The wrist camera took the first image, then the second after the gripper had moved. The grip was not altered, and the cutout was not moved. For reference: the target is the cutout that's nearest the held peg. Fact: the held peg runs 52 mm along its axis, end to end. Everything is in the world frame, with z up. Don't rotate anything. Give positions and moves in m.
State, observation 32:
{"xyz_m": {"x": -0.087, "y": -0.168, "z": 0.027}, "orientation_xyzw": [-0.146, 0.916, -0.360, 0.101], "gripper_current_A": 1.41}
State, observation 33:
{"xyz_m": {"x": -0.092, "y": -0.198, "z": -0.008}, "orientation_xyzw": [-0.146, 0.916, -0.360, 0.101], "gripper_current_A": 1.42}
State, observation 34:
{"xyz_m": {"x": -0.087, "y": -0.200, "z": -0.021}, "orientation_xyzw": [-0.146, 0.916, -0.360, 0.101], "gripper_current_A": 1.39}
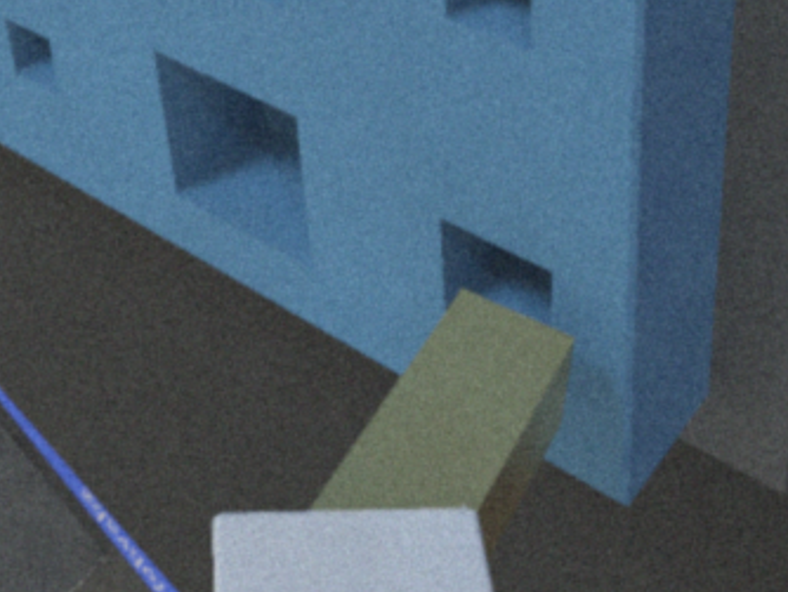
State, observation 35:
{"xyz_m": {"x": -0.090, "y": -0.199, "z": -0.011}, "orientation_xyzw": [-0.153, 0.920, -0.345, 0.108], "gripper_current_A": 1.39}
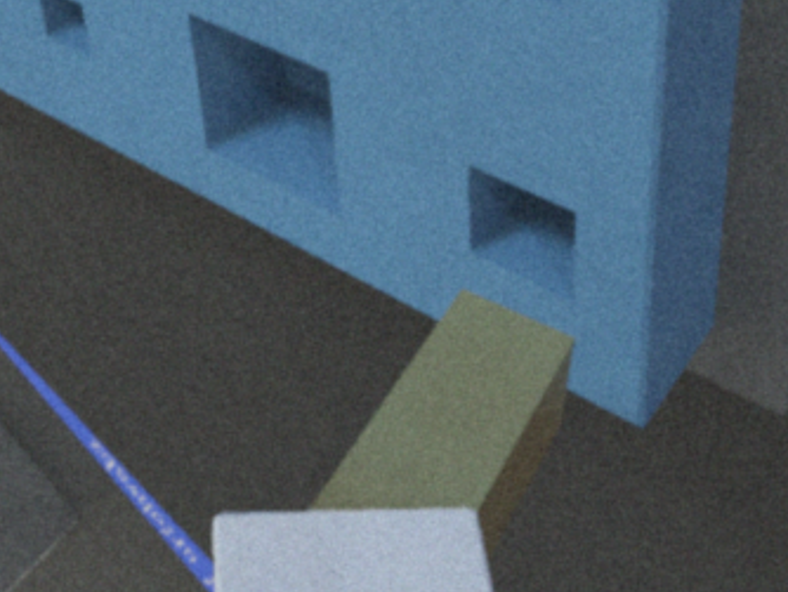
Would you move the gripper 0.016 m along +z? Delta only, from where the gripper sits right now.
{"x": 0.000, "y": 0.000, "z": 0.016}
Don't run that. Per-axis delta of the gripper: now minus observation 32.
{"x": -0.003, "y": -0.031, "z": -0.038}
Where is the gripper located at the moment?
{"x": -0.090, "y": -0.199, "z": -0.011}
